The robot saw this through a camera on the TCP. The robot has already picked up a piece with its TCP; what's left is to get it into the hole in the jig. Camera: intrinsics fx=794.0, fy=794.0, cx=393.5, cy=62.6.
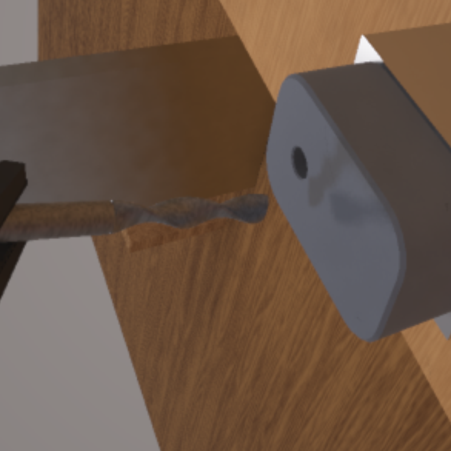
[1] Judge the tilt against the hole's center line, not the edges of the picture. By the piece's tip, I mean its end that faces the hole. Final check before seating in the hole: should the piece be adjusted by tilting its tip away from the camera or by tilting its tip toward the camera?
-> It should be adjusted by tilting its tip 13° toward the camera.
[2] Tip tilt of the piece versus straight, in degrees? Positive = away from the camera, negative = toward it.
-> +13°
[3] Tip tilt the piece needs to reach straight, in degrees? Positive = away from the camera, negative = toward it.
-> -13°
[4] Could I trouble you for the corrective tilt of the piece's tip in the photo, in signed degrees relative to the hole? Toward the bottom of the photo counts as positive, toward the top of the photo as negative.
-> -10°
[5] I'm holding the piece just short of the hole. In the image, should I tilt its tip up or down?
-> Up
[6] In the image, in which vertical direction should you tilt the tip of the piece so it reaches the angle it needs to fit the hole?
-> Up
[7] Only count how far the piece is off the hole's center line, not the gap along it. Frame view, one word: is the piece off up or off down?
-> down
